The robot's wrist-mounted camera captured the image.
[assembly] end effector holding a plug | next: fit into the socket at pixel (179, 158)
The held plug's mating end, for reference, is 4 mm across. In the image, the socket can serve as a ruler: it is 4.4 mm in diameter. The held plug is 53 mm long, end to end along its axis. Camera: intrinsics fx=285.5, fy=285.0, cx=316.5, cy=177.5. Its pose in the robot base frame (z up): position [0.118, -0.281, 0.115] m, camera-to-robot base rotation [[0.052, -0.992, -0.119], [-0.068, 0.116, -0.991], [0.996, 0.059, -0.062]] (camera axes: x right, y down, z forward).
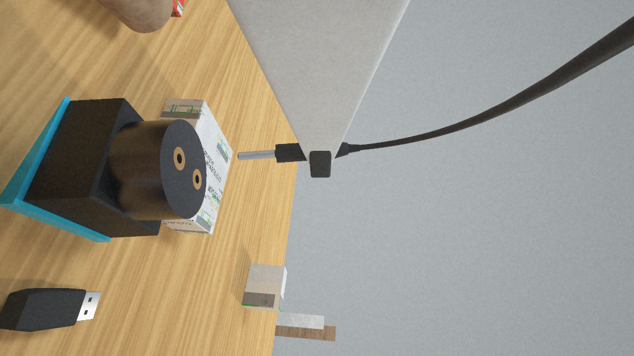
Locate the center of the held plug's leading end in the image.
(238, 156)
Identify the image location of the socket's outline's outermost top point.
(178, 153)
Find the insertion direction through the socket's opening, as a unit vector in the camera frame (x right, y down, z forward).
[-1.00, 0.05, 0.00]
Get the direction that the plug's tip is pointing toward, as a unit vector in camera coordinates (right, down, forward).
[-0.99, 0.08, -0.07]
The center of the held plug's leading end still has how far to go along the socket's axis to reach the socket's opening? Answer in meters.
0.0221 m
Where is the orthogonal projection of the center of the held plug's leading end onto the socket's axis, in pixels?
(230, 155)
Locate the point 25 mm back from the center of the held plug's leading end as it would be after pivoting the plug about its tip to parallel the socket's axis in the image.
(290, 153)
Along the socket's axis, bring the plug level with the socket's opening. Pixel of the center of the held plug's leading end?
(191, 158)
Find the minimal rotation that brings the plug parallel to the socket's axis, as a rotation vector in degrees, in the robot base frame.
[-4, -1, 0]
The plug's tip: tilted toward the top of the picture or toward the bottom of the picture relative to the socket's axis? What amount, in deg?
0.9° down
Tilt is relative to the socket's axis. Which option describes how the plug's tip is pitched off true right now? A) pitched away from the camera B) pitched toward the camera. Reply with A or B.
B
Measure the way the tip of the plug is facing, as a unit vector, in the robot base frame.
[-0.12, 0.15, -0.98]
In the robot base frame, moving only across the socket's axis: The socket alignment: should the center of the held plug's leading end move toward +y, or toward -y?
+y
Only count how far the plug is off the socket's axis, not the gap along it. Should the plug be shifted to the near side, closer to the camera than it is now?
Yes
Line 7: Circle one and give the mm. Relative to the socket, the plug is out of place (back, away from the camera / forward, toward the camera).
Back, away from the camera, 12.0 mm
